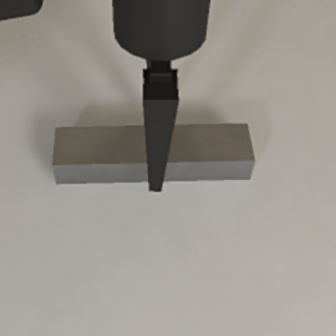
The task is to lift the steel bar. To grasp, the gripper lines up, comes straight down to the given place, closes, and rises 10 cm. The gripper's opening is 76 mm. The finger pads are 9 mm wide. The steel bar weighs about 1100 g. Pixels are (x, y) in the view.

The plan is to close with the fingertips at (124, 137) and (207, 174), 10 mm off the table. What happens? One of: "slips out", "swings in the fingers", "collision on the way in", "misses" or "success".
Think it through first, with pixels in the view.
Way in: a finger hits the steel bar at (120, 129).
Answer: collision on the way in
